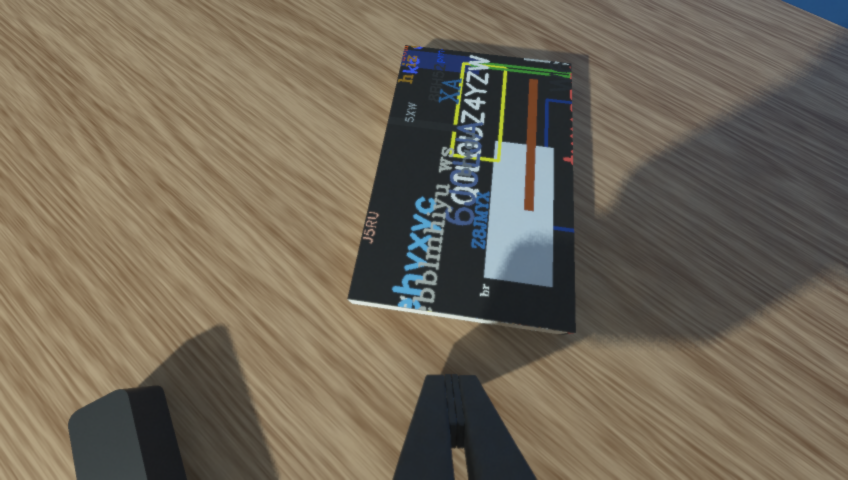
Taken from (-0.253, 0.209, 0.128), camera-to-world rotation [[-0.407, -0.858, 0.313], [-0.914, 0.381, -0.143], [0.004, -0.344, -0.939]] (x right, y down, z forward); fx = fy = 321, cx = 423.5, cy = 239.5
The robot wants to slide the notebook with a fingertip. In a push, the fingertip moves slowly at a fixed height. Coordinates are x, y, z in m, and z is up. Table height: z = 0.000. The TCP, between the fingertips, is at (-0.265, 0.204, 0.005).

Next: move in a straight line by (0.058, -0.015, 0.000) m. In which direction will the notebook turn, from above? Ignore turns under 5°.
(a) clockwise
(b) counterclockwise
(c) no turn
a

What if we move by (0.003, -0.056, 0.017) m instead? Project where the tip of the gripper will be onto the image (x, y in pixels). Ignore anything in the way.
(603, 304)
